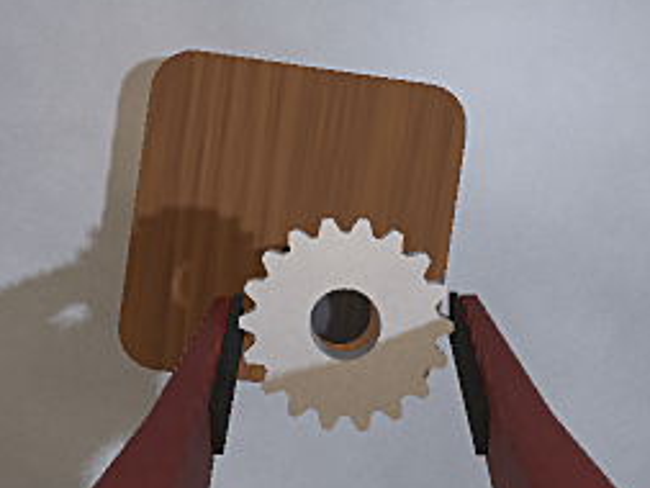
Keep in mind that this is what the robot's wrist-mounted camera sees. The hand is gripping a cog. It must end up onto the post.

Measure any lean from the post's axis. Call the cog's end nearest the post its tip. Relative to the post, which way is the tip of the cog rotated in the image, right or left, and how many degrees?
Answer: Right, 9 degrees
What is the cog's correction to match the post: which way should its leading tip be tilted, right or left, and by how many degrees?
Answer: Left, 9 degrees
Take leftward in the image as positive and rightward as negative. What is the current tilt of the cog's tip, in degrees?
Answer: -9°
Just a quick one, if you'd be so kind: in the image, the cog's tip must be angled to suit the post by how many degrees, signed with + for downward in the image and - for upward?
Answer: -5°
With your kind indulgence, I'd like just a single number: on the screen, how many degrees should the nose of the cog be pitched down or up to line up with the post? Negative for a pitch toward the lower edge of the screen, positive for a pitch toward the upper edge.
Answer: +5°
